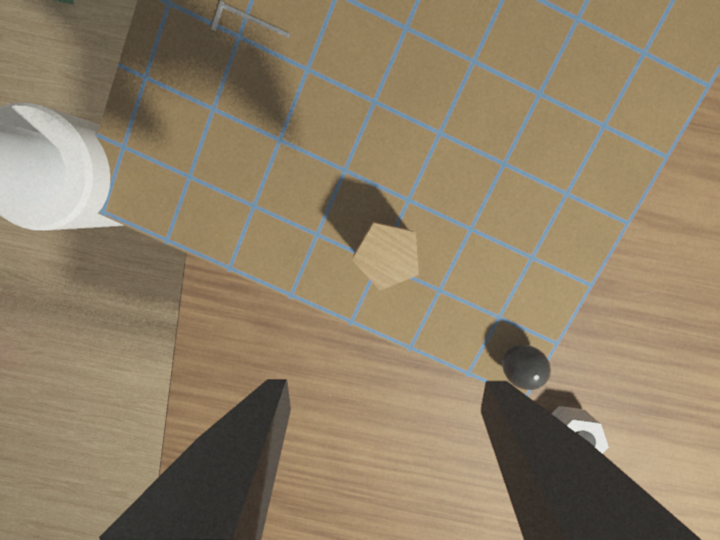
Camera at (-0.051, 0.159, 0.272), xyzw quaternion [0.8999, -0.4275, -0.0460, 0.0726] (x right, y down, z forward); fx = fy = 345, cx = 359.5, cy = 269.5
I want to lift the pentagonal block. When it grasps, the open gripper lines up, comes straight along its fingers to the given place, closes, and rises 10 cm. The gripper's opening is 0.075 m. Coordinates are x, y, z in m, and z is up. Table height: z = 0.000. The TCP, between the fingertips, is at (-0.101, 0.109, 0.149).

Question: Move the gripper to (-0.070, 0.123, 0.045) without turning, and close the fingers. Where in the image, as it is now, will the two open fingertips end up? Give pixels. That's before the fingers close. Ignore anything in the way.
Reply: (334, 267) and (447, 267)

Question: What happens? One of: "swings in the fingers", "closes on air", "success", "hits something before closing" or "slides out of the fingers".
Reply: closes on air

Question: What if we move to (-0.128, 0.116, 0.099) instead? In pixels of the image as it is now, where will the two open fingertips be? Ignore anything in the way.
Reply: (270, 373) and (410, 373)

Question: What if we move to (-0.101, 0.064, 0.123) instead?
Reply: (376, 421) and (536, 423)

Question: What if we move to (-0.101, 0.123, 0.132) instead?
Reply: (272, 355) and (446, 356)

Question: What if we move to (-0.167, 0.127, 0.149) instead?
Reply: (160, 480) and (341, 483)
